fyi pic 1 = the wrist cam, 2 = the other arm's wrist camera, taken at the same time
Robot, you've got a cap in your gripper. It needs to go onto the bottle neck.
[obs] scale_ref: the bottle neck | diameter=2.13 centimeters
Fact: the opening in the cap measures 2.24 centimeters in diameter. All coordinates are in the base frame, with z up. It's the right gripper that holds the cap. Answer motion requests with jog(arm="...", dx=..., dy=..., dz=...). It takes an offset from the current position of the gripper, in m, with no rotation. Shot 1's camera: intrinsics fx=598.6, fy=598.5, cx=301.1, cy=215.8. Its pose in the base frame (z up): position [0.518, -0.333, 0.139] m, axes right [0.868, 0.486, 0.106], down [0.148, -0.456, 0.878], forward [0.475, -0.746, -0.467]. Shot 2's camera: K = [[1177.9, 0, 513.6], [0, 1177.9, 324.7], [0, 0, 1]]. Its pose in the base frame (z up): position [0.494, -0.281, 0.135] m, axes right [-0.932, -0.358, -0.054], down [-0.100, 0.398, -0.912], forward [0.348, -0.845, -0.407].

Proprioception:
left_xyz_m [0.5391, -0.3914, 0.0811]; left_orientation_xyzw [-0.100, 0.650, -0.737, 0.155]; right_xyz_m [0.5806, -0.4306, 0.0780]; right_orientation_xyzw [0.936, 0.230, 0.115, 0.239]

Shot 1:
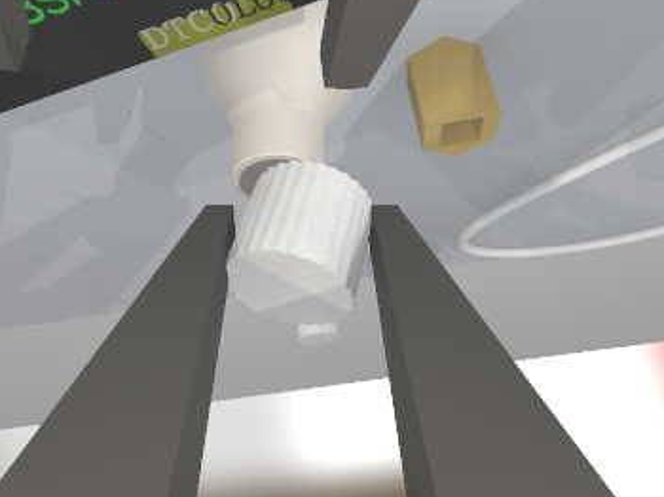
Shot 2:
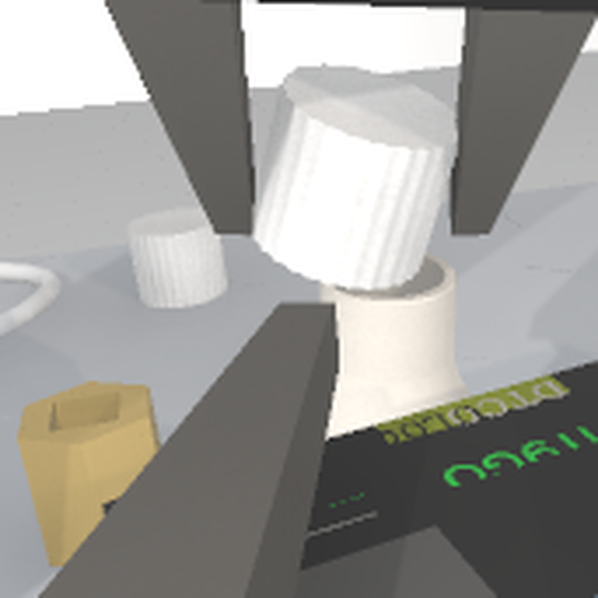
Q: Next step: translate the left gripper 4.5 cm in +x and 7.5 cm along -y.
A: jog(arm="left", dx=0.0450, dy=-0.0750, dz=0.0000)
